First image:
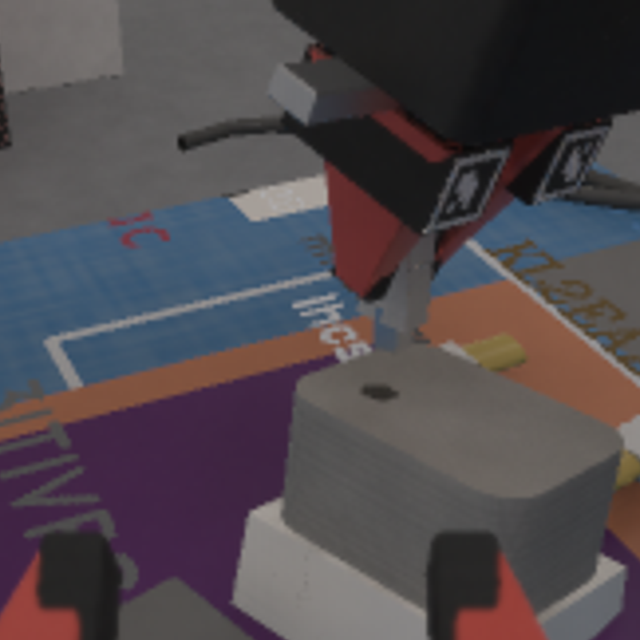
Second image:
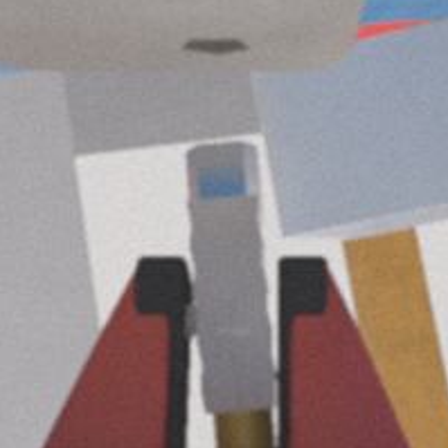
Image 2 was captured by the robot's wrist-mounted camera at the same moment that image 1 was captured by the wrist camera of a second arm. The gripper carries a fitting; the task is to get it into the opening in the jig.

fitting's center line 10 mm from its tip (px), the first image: (393, 300)
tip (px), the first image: (390, 344)
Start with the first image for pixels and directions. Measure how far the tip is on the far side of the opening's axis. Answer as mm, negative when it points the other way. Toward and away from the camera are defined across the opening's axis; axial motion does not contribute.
-2
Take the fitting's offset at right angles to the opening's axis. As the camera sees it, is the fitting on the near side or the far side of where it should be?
the near side
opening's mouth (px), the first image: (378, 392)
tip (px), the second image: (220, 146)
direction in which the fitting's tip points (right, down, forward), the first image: [-0.05, 0.89, 0.44]
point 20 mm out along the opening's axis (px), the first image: (391, 303)
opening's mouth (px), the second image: (215, 46)
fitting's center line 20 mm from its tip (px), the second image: (235, 329)
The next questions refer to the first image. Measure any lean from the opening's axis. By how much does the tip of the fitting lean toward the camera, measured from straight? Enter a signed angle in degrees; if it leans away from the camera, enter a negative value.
-4.2°
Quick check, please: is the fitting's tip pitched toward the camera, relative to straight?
No
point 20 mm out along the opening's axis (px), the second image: (213, 220)
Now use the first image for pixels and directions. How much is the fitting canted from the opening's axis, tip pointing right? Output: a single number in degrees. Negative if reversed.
3.4
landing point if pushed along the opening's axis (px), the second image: (221, 42)
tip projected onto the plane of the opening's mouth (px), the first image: (383, 396)
